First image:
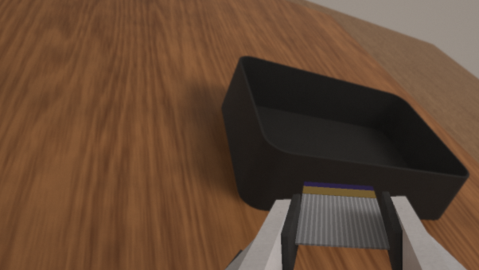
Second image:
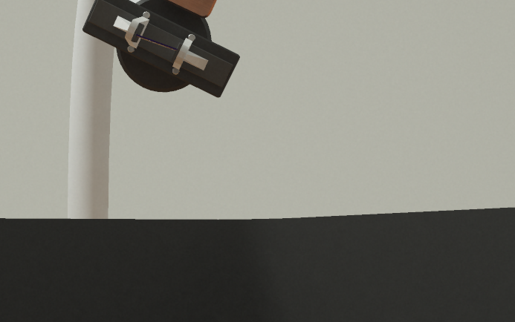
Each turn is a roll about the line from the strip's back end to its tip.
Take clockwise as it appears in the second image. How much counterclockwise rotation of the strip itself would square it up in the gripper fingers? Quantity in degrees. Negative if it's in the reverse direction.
-6
